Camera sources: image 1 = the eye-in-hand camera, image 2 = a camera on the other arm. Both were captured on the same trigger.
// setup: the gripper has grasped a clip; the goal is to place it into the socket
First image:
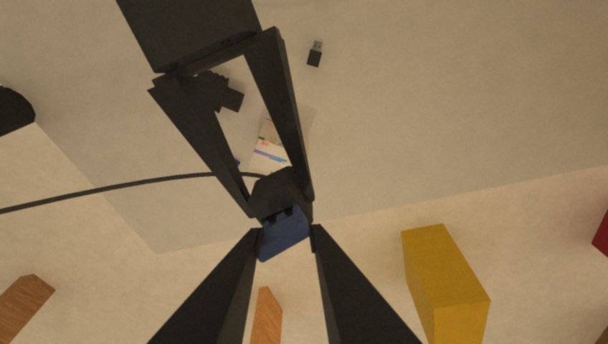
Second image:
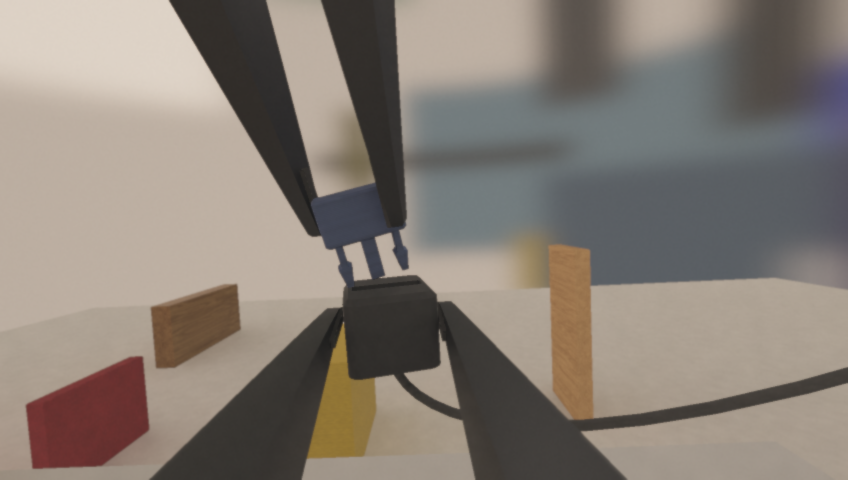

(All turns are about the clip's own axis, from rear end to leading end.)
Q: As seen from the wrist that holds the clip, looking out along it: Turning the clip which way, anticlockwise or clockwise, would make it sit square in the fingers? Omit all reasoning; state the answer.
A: clockwise
